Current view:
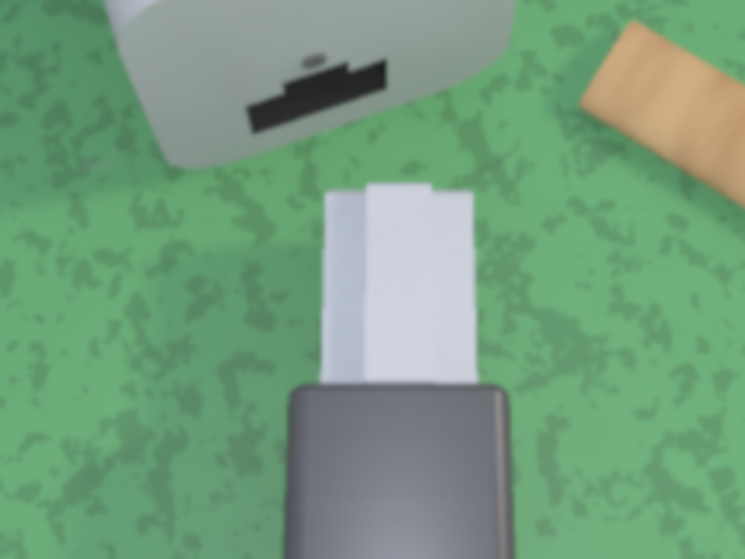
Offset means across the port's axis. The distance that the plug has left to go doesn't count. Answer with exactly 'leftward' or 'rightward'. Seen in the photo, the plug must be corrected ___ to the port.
leftward
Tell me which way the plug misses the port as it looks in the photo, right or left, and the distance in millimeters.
Right, 3.3 millimeters
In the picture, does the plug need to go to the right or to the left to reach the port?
It needs to go to the left.
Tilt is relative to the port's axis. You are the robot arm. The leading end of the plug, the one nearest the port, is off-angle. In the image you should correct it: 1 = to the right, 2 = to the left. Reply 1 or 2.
2
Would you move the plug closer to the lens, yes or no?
Yes
